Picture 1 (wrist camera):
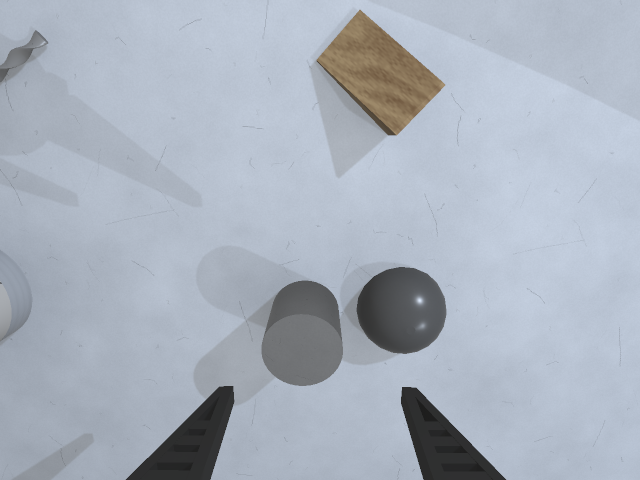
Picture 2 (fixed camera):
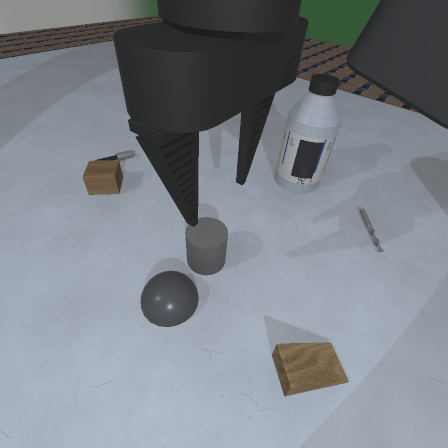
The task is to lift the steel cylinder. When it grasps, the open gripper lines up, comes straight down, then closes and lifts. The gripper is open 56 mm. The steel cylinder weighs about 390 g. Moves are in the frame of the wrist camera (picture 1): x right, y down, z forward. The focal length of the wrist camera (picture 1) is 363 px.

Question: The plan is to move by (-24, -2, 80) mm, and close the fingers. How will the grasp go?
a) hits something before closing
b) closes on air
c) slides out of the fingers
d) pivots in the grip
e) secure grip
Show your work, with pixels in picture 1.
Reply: Open fingertips: (225, 329) and (326, 329)
Their height above the table: 15 mm
Way in: a finger hits the steel cylinder at (336, 362).
Answer: a

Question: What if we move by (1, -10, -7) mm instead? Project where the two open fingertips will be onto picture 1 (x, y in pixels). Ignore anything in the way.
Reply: (232, 372) and (410, 373)

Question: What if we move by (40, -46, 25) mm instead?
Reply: (348, 252) and (487, 253)
